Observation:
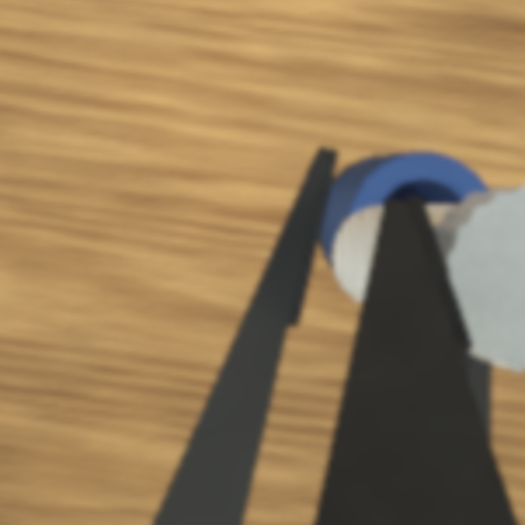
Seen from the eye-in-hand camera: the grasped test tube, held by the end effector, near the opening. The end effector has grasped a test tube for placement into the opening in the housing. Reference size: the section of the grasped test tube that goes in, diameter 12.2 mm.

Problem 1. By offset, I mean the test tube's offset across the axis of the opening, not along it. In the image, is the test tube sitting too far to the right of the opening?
No
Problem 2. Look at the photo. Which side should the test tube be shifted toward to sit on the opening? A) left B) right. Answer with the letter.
B
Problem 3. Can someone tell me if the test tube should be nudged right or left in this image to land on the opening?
It should be nudged right.
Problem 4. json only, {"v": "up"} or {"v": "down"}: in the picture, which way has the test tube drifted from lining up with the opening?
{"v": "down"}
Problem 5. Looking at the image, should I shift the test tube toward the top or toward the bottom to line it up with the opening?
Shift it toward the top of the image.
